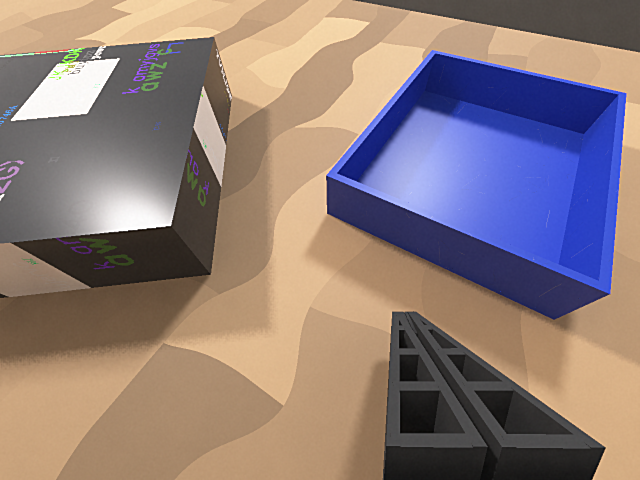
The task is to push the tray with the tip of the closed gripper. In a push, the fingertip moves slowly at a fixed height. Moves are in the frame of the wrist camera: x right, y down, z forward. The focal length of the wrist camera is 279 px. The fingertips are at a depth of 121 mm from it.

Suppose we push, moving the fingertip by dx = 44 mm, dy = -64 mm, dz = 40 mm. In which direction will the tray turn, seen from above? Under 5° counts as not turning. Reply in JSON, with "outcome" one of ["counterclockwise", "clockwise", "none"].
{"outcome": "none"}

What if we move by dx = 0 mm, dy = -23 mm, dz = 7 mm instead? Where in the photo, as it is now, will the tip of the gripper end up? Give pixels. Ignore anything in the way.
(398, 265)

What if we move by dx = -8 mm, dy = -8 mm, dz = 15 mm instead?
(376, 296)
